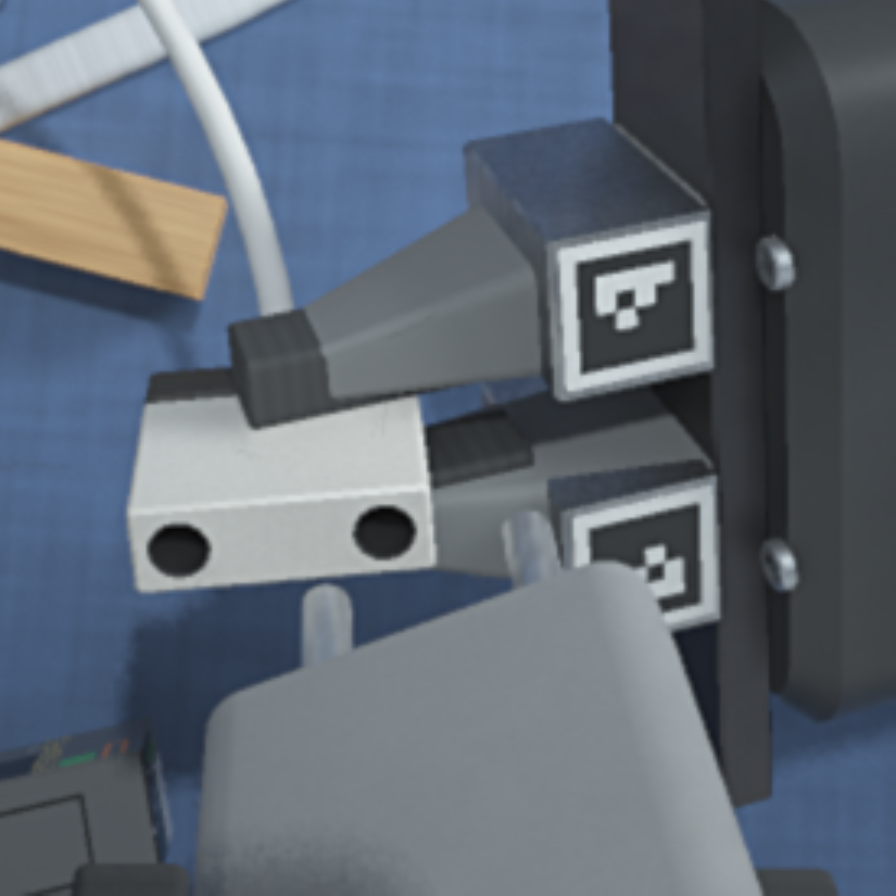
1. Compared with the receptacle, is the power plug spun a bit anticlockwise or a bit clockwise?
anticlockwise
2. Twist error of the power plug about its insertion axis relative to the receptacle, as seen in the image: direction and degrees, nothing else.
counterclockwise 17°
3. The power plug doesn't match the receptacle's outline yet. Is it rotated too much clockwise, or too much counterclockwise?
It's rotated too much counterclockwise.
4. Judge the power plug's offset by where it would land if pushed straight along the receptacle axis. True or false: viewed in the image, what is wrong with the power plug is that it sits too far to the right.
True
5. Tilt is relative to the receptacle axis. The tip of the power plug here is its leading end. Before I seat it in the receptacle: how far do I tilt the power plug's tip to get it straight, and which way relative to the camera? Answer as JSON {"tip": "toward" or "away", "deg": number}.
{"tip": "toward", "deg": 4}
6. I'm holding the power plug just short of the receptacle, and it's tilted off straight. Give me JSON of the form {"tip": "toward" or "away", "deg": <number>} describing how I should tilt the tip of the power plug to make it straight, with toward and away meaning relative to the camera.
{"tip": "toward", "deg": 4}
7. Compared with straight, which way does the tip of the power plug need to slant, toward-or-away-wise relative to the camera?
Toward the camera
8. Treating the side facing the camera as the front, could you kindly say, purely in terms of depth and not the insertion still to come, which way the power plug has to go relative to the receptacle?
Toward the back
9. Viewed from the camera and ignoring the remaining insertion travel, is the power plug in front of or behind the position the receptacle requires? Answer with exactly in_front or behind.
in_front
